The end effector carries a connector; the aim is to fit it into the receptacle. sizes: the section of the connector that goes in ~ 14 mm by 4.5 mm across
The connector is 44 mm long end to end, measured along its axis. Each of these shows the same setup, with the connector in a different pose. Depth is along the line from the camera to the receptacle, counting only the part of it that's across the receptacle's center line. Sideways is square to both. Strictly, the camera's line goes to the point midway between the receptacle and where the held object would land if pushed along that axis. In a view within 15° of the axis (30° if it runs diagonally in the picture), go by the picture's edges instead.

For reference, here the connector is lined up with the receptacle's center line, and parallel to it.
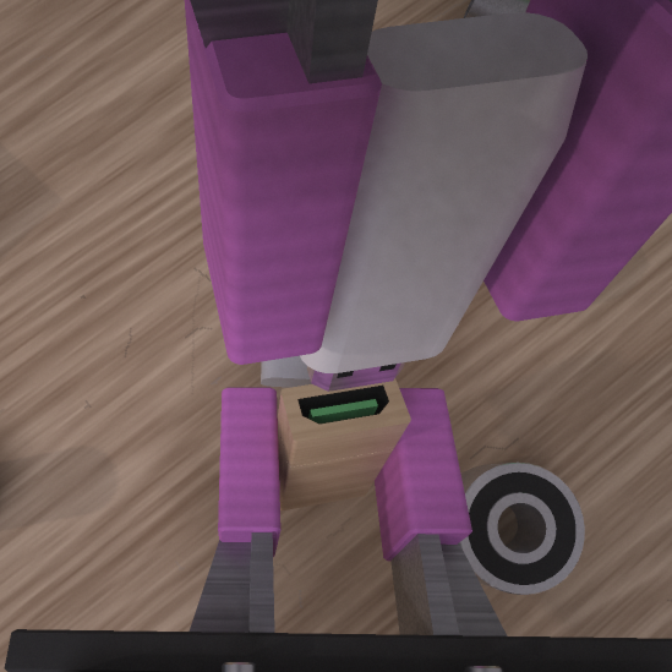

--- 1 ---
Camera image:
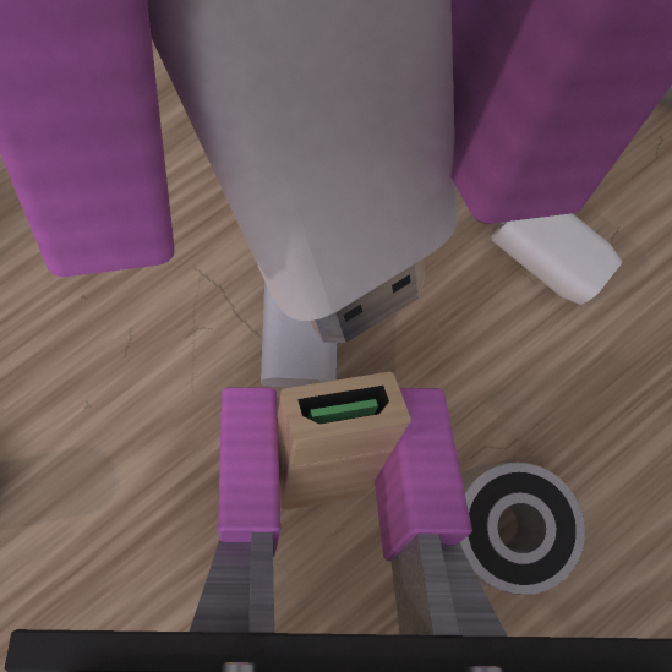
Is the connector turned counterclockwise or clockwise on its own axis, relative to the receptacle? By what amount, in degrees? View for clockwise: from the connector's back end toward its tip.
Counterclockwise, 13°
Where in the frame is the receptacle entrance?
(345, 405)
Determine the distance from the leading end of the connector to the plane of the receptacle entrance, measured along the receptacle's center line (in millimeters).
24.8 mm

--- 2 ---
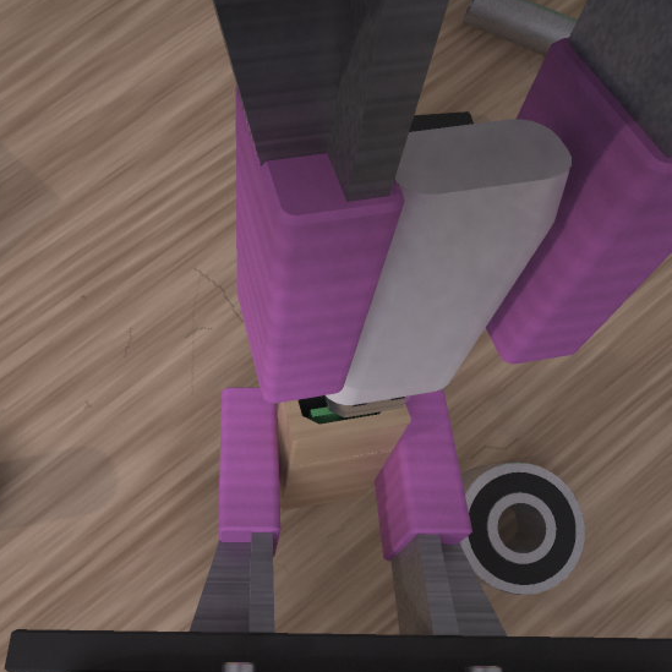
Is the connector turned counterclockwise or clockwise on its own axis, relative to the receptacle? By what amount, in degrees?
0°
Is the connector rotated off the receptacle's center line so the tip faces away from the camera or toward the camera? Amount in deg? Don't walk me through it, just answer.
0°
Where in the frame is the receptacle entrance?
(345, 405)
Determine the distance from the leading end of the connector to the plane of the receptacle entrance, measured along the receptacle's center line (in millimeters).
0.1 mm
